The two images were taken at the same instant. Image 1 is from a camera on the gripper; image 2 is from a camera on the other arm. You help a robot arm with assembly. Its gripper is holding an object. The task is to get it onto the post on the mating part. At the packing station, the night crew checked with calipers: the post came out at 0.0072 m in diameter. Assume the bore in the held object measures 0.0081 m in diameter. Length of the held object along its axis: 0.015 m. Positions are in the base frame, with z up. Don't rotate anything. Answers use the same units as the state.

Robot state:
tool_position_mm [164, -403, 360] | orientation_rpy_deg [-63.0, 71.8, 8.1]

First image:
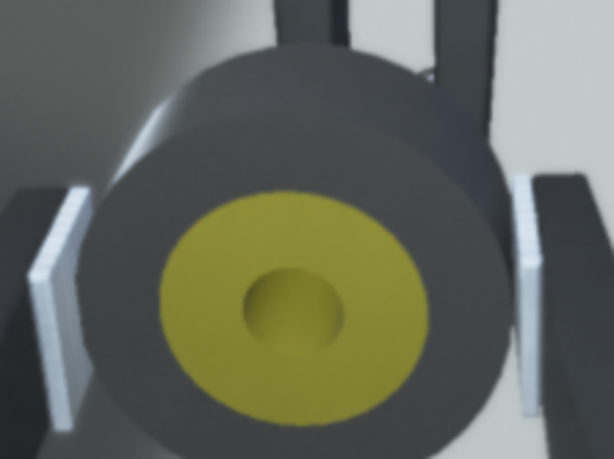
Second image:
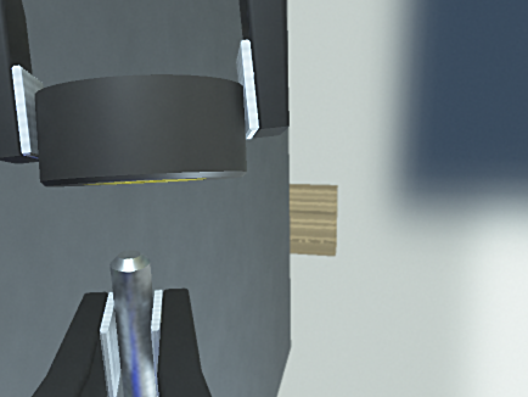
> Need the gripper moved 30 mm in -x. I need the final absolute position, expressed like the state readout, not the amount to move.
[134, -403, 360]
